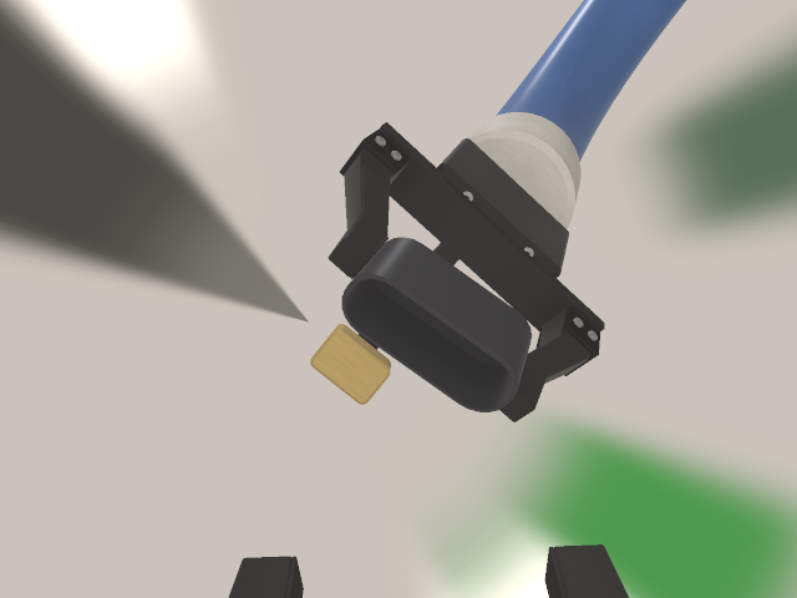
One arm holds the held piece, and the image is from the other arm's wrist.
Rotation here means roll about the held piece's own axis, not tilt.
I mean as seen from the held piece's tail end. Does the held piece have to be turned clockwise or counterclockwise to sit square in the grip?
Counterclockwise

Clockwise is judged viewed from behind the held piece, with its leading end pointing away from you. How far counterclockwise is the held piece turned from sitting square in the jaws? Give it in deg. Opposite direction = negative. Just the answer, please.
-8

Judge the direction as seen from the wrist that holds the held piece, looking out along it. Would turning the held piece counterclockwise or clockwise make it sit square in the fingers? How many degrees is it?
8 degrees counterclockwise
